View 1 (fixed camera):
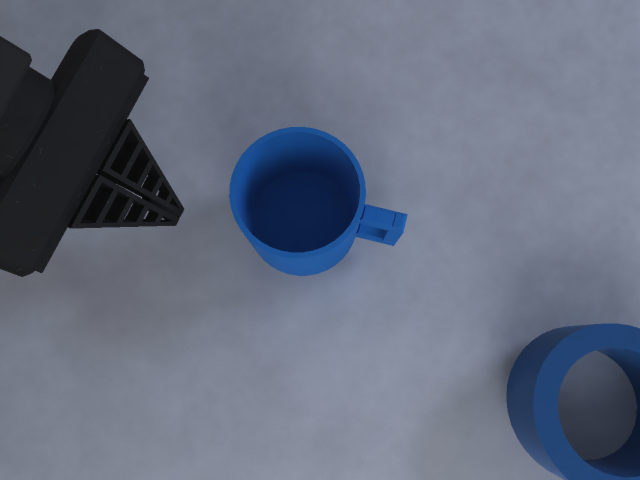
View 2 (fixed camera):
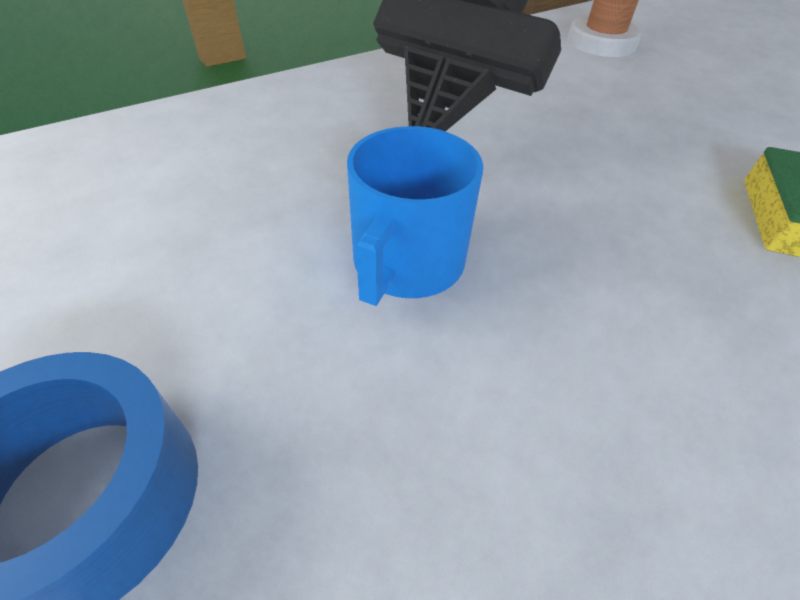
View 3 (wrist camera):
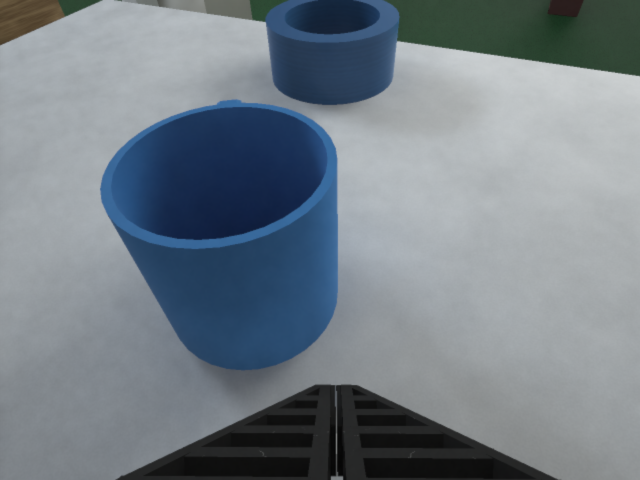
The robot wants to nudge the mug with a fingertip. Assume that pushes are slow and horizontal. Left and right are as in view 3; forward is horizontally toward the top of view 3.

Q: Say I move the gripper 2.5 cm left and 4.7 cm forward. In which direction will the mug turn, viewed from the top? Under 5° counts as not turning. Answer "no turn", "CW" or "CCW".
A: no turn
